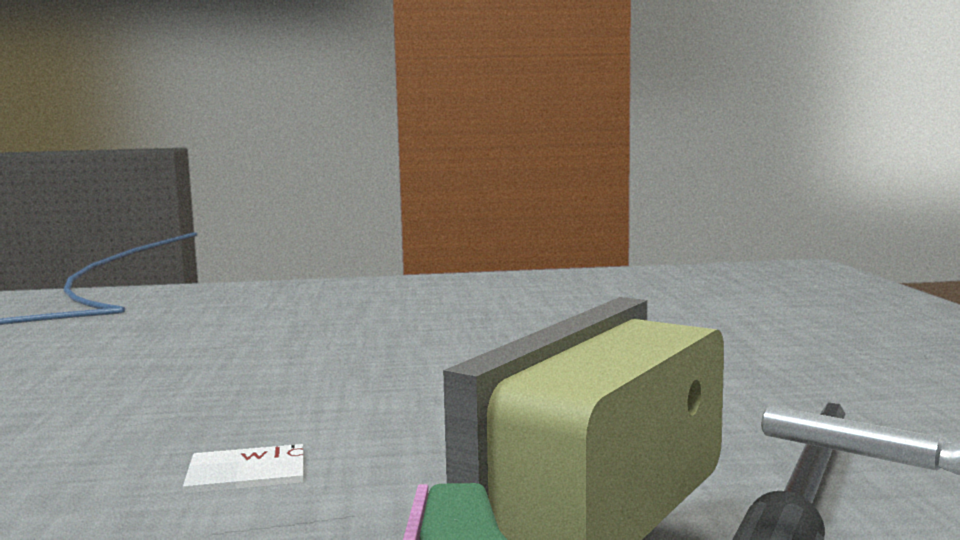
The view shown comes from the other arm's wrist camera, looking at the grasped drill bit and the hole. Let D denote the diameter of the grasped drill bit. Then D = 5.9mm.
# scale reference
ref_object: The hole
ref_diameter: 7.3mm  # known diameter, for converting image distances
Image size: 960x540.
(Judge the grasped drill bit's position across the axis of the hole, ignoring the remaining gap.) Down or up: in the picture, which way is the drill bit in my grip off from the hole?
down

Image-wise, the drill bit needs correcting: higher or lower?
Higher

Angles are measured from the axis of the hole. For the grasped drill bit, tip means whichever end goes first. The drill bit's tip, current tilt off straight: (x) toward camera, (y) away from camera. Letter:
y

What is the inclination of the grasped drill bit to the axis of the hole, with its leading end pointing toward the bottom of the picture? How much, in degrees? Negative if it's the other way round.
-1
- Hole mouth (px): (694, 397)
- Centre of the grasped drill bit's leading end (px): (765, 420)
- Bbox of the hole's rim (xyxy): [687, 379, 701, 415]
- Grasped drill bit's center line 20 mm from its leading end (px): (874, 441)
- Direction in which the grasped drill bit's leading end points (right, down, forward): [-0.78, -0.09, 0.62]
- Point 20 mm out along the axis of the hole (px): (794, 414)
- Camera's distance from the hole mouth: 19.2 cm

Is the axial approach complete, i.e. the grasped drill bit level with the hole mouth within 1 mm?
No
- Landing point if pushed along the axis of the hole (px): (694, 407)
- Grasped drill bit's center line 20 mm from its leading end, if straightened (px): (875, 439)
